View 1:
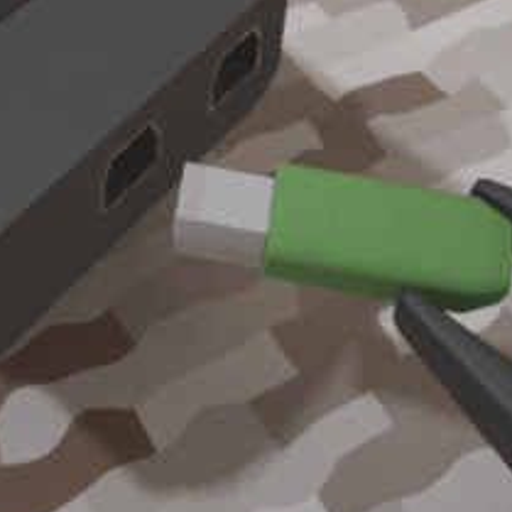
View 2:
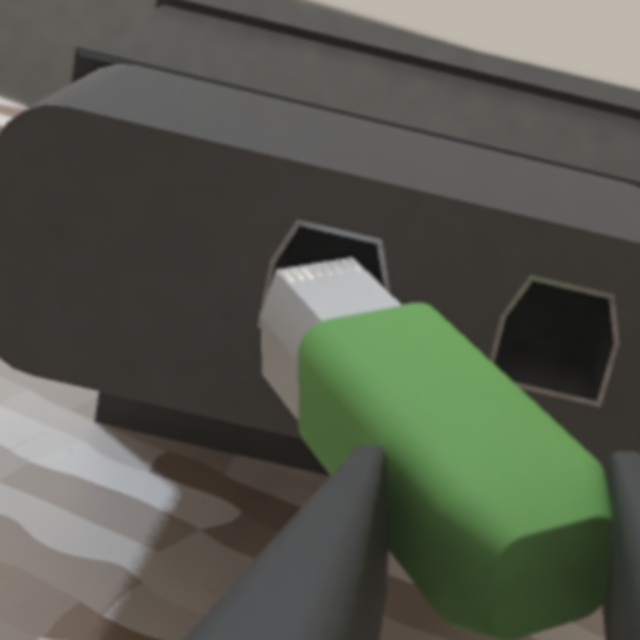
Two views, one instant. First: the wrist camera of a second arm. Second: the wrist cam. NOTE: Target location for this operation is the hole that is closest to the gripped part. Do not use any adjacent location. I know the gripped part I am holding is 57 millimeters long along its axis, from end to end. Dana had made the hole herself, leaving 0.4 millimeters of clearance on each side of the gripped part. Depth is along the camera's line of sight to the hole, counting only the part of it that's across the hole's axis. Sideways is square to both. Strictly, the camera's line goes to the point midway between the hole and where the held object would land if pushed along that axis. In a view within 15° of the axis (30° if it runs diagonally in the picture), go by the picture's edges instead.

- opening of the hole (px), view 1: (131, 163)
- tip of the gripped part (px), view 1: (180, 202)
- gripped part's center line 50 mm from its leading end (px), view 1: (464, 254)
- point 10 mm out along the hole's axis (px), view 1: (172, 196)
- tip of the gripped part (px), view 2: (314, 314)
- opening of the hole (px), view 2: (327, 285)
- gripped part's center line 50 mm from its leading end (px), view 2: (516, 537)
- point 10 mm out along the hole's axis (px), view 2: (316, 310)
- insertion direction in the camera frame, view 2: [0.05, -0.35, 0.93]
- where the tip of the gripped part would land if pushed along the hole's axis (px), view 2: (328, 284)
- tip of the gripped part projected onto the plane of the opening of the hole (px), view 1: (131, 163)
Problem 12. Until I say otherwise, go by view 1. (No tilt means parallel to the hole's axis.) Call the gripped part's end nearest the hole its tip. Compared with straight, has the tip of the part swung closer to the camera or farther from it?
closer
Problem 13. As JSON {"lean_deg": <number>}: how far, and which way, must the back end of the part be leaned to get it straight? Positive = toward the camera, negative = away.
{"lean_deg": 16}
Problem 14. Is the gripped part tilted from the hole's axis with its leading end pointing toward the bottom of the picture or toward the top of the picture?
down
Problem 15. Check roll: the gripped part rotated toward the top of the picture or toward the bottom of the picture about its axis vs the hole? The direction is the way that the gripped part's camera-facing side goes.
down
